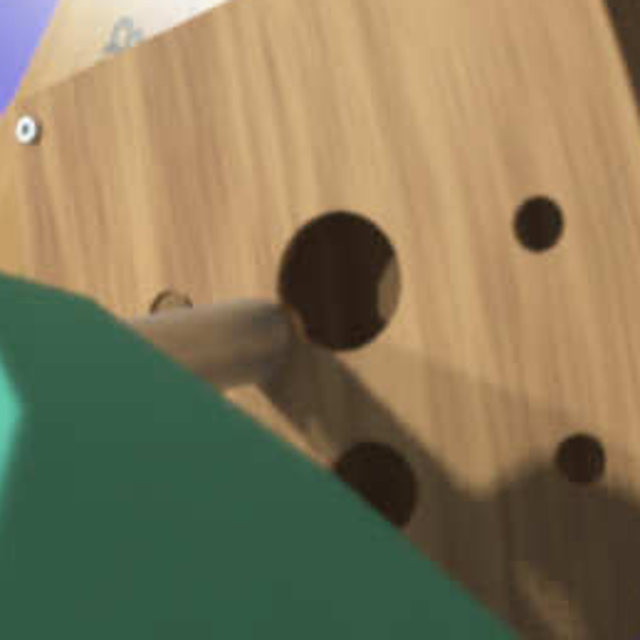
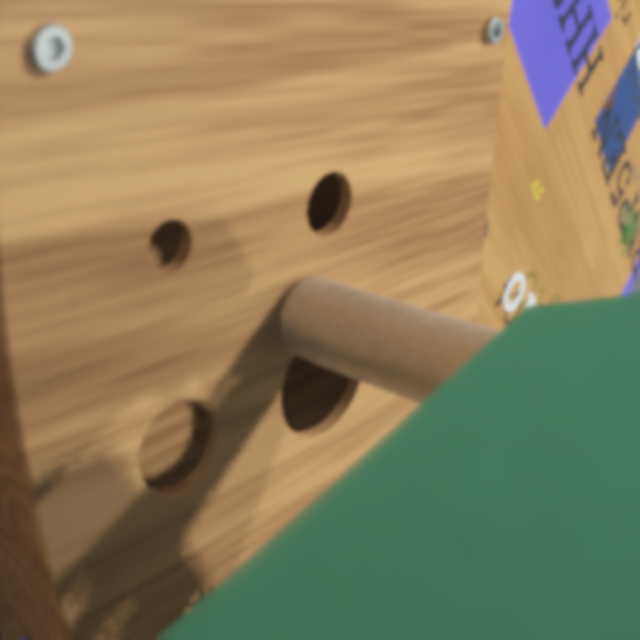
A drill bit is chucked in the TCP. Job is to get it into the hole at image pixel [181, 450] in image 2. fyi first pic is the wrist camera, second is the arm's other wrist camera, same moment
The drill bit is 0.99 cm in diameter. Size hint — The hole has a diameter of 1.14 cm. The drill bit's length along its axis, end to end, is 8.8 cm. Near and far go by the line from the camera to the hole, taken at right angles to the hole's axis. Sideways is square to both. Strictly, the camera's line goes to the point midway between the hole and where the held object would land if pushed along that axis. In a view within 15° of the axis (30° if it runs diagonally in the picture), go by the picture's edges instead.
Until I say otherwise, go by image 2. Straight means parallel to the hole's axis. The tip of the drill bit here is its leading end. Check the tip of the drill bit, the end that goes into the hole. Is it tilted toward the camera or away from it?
Away from it

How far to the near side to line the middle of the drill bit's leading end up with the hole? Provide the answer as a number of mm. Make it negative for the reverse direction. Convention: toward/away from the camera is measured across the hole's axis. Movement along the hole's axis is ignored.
7.8

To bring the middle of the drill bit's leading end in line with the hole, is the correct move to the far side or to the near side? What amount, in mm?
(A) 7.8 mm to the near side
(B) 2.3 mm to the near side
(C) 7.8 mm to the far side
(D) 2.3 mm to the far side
A

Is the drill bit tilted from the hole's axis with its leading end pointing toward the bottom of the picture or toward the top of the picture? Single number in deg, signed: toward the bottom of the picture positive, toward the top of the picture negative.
3

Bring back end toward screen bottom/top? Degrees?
Toward screen bottom, 3°

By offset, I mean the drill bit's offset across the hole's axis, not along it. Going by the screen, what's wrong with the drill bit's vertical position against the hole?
It's high

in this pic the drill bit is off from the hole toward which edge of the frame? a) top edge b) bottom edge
a
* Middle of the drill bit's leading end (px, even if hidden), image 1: (259, 337)
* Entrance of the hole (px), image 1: (368, 493)
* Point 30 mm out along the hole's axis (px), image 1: (209, 568)
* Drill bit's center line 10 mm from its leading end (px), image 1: (203, 350)
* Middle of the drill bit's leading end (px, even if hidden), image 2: (305, 315)
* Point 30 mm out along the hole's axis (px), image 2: (399, 582)
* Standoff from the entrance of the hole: 0.6 mm
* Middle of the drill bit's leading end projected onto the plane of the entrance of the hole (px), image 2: (302, 313)
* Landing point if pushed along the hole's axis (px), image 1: (262, 337)

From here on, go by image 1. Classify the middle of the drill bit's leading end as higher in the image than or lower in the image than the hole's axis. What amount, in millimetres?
Higher, 20.9 mm
